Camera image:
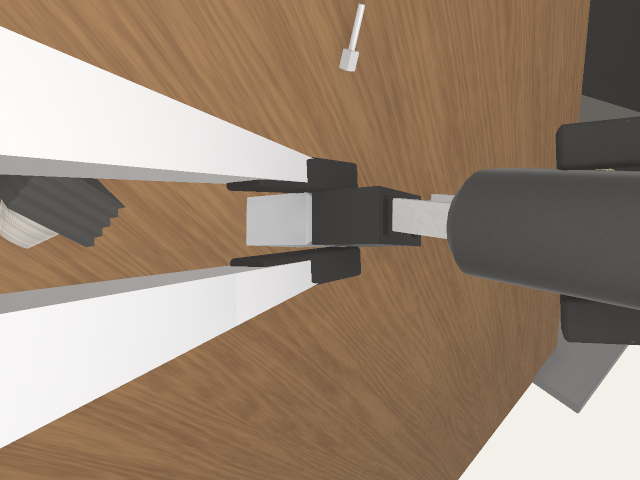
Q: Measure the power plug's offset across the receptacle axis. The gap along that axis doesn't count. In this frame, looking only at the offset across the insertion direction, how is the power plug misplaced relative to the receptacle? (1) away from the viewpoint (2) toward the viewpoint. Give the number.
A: 2
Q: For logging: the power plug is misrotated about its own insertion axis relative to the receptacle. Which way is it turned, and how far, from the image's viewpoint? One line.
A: counterclockwise 9.9 degrees
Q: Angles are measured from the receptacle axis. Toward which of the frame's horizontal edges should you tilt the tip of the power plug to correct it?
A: Toward the bottom edge
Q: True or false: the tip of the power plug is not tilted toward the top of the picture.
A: False
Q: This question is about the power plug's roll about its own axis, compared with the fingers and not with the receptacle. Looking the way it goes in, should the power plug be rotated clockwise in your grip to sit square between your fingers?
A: Yes
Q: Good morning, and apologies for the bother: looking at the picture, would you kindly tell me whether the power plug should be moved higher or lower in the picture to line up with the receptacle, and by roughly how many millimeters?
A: Lower, by 1 mm
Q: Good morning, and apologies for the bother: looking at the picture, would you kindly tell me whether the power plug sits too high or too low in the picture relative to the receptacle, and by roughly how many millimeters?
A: Too high, by 1 mm
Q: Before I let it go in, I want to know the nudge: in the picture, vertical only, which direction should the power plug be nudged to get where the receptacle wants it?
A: Down
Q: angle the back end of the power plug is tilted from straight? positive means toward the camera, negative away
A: +10.8°
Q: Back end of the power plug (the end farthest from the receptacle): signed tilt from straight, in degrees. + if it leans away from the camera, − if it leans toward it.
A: -10.8°
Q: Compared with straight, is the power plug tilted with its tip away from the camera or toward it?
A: It's tilted with its tip away from the camera.
